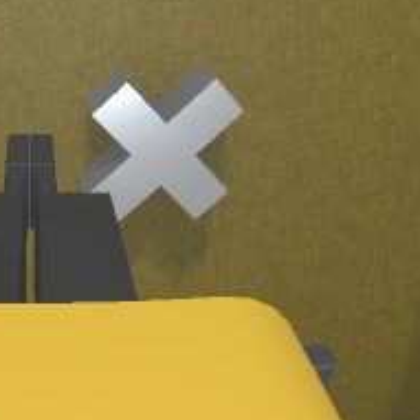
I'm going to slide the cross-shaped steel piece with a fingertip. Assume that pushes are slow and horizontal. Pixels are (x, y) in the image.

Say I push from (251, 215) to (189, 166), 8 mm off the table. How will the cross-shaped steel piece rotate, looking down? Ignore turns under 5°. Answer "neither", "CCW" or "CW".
neither
